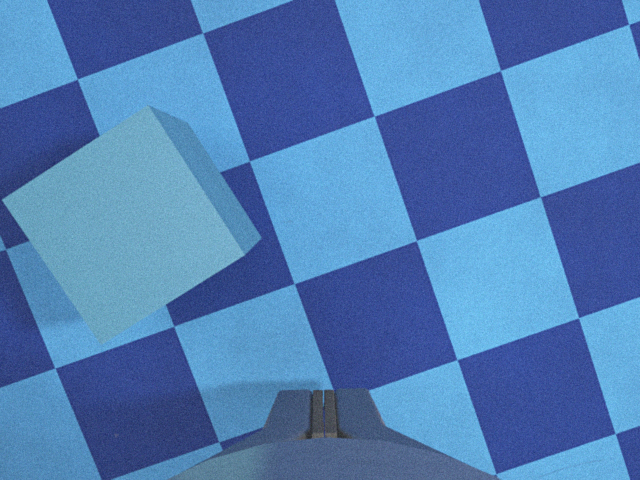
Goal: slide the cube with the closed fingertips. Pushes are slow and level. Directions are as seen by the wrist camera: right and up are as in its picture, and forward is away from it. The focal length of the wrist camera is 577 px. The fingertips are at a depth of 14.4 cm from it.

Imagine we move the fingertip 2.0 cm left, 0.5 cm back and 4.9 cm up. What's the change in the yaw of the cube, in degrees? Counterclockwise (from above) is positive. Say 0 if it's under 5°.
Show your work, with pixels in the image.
The push goes from (324, 427) to (241, 230).
In the image, it goes mostly up.
The center of mass is at (149, 221). Projected to the push's height, it's at (154, 220).
The push's line passes right of the center of mass.
Pushing up, right of the center of mass, turns it counterclockwise.
Answer: 29

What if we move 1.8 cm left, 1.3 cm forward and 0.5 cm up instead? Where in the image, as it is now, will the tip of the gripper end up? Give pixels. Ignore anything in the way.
(256, 394)
